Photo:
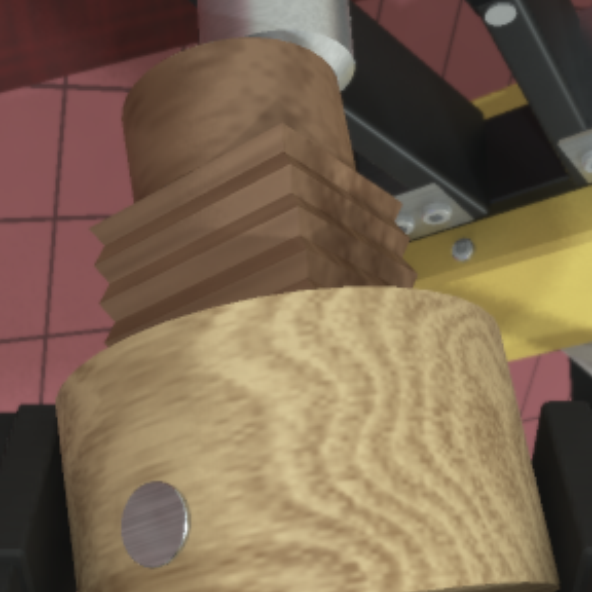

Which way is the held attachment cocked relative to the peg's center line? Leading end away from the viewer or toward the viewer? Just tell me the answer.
Away
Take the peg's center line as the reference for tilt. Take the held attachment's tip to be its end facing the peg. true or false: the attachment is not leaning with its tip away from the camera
false
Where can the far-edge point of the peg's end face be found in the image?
(280, 119)
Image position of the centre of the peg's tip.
(279, 89)
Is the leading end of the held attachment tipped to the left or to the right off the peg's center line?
Left
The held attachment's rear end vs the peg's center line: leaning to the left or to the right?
Right
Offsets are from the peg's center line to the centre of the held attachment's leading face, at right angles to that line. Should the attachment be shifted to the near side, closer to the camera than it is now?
No
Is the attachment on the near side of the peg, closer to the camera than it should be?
Yes
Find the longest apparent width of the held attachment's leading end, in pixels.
219 px
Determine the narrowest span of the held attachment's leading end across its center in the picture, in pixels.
126 px
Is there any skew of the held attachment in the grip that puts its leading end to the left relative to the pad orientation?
Yes
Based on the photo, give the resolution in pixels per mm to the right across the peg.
8.1
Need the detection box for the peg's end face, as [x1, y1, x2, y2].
[219, 55, 339, 119]
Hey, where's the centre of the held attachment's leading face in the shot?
(231, 107)
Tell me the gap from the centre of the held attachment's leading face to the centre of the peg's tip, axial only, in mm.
3.4 mm
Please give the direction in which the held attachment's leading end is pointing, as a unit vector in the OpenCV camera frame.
[-0.17, -0.96, 0.24]
